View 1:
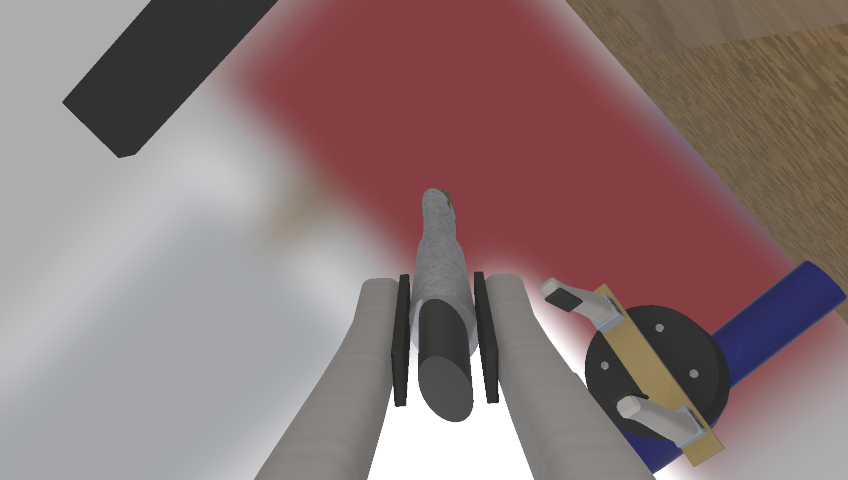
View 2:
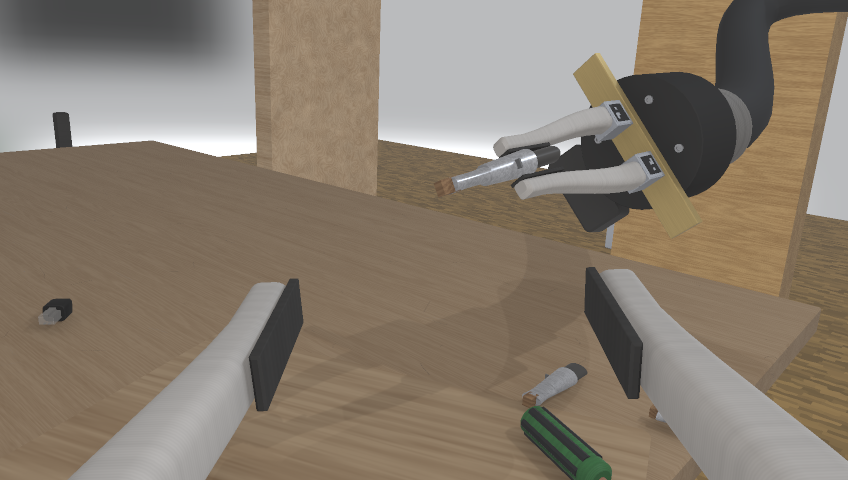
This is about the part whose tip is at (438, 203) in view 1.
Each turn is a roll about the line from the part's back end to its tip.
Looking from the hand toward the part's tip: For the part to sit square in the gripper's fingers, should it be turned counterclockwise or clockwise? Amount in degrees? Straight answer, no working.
clockwise, 16°
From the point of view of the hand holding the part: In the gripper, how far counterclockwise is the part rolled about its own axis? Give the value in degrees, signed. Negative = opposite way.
16
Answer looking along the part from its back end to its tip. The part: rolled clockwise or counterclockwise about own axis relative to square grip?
counterclockwise
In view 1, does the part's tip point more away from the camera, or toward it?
away
